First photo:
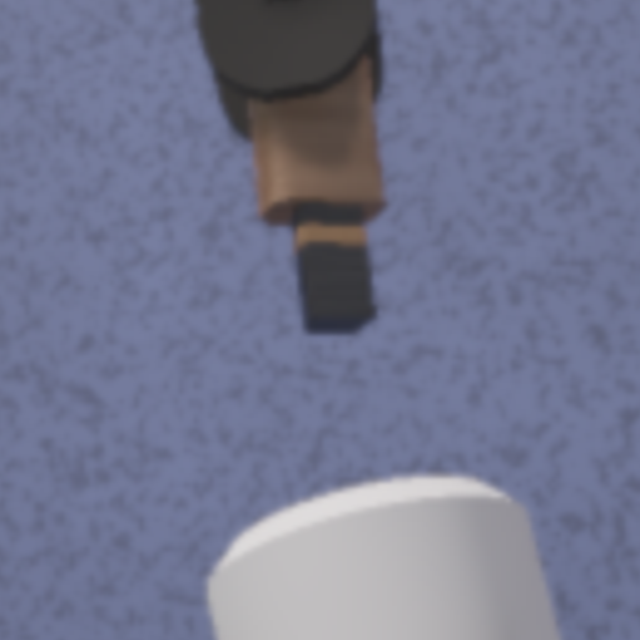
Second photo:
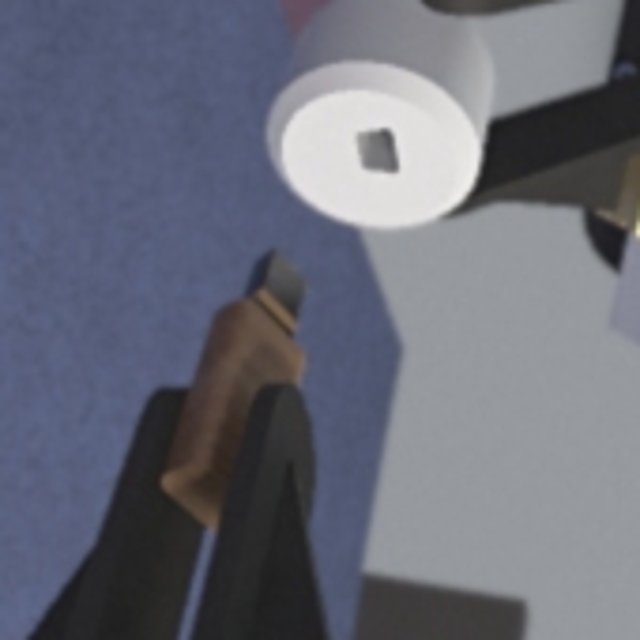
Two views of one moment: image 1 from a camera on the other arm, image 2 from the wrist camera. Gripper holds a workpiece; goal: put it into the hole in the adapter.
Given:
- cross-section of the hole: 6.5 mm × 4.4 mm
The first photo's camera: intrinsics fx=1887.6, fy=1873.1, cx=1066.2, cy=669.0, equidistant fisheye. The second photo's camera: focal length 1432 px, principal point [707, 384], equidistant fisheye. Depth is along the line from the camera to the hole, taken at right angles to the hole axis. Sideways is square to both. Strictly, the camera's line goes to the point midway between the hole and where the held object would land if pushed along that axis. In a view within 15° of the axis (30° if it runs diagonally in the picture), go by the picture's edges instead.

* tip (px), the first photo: [337, 326]
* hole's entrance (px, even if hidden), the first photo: [377, 518]
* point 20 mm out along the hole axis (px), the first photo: [324, 269]
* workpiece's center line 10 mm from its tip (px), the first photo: [323, 210]
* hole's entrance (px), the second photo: [377, 151]
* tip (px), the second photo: [279, 270]
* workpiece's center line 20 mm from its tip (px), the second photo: [237, 414]
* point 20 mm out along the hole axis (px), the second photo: [342, 282]
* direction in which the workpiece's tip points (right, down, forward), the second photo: [-0.01, -0.72, 0.70]
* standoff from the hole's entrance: 18.1 mm
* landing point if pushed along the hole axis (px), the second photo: [315, 154]
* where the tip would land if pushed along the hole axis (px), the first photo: [385, 542]

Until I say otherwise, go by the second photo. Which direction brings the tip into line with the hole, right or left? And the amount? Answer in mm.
6.5 mm right

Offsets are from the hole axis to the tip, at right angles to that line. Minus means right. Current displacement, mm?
6.5 mm

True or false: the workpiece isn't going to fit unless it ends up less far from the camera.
True

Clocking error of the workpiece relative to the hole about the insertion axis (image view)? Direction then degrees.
CCW 28.6 deg

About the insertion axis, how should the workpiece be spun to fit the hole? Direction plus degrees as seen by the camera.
CW 28.6°

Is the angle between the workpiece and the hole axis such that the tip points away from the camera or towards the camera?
away
